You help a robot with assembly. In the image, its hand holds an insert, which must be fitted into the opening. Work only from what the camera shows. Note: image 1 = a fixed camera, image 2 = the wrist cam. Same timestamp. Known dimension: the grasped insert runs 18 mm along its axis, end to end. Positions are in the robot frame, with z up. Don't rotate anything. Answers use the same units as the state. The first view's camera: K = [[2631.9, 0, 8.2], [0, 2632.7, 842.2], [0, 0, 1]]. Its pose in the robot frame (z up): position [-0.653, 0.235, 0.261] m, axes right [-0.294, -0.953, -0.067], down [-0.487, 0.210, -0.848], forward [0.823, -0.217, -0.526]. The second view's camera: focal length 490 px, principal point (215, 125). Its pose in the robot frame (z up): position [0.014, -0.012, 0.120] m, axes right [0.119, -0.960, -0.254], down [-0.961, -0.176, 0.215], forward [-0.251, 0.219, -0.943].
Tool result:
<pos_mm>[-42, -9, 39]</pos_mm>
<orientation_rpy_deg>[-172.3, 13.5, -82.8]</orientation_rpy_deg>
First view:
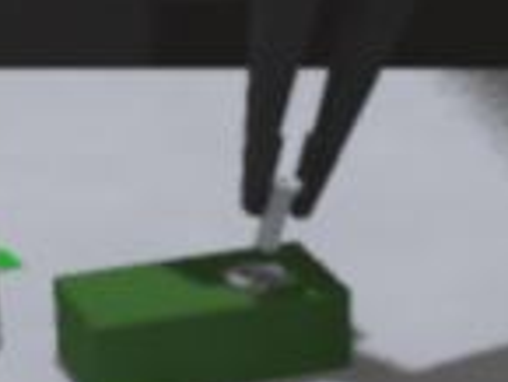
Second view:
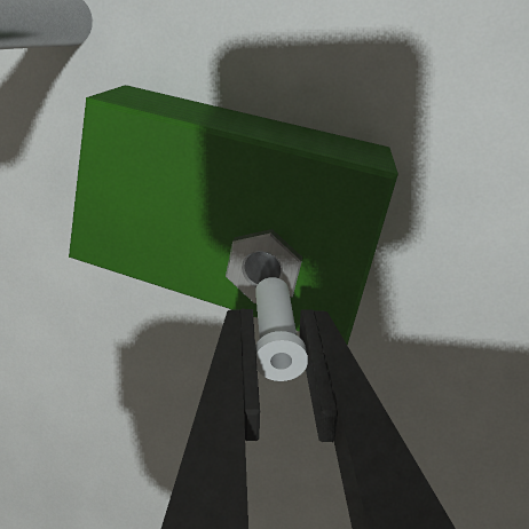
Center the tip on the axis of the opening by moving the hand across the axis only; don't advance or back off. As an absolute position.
[-42, -6, 39]
